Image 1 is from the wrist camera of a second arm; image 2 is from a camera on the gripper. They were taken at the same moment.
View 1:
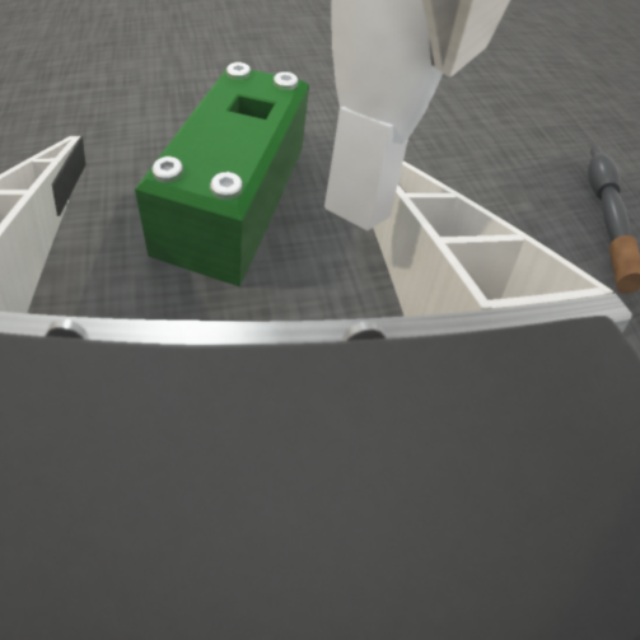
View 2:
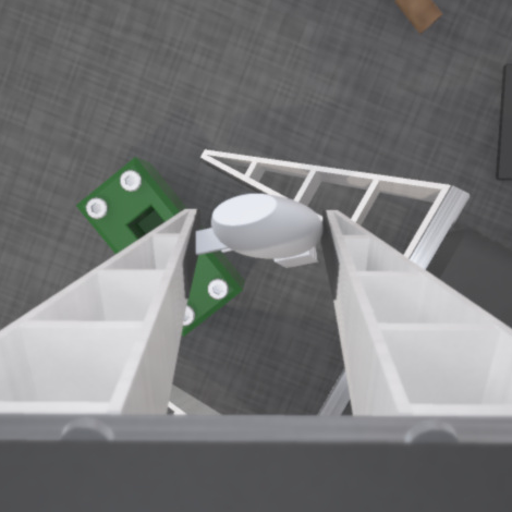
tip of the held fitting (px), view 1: [357, 213]
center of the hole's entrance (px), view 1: [251, 106]
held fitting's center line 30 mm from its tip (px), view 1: [387, 42]
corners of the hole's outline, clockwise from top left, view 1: [238, 94], [275, 102], [266, 118], [227, 110]
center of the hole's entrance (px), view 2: [146, 224]
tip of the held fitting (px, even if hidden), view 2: [300, 253]
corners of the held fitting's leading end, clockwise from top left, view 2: [283, 245], [313, 239], [317, 261], [287, 267]
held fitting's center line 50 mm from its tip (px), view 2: [263, 224]
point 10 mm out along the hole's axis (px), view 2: [139, 225]
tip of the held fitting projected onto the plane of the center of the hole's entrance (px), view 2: [298, 250]
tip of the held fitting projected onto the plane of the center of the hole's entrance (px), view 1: [347, 247]
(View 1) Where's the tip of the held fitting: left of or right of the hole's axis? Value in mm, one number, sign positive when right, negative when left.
24
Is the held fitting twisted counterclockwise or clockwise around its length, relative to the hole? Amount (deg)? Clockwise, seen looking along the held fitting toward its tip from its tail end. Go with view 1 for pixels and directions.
clockwise, 27 degrees
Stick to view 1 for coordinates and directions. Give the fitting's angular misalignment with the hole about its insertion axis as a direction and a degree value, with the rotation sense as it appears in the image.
clockwise 27 deg
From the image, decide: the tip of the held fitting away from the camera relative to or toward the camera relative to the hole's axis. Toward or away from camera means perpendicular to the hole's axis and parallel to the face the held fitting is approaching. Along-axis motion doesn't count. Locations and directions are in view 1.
toward
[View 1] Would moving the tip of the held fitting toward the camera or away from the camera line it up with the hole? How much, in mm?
away, 42 mm
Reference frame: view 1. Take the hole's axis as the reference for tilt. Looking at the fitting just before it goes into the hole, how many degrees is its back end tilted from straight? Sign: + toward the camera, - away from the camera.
-17°
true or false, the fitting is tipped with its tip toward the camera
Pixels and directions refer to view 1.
true
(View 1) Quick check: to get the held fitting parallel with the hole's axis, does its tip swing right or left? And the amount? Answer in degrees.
right, 1 degree
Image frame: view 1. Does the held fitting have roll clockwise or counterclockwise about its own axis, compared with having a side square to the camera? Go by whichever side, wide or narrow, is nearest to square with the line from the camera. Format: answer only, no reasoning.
clockwise
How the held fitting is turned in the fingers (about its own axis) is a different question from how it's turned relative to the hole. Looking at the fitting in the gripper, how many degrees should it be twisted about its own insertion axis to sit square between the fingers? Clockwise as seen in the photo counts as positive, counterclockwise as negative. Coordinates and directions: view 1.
10°
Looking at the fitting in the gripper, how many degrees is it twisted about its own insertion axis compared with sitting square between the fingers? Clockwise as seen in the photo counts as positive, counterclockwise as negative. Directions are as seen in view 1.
-10°
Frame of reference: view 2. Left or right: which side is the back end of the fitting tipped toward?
Left
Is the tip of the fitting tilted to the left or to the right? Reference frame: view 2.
The tip is tilted to the right.
